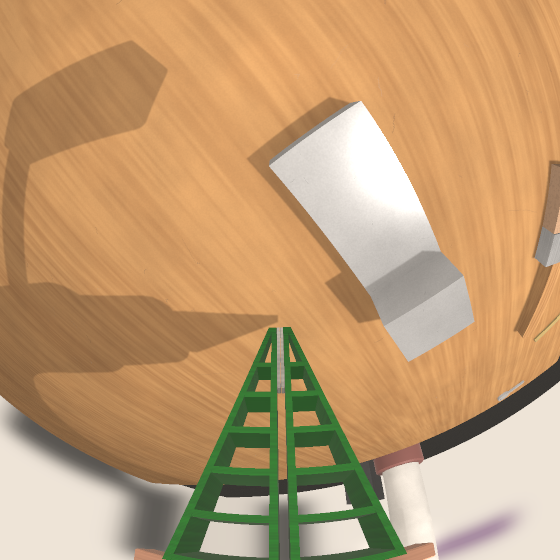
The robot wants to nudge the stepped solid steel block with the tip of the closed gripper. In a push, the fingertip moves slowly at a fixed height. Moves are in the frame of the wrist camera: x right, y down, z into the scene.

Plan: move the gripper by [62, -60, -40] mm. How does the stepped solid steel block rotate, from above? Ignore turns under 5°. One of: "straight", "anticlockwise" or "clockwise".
clockwise
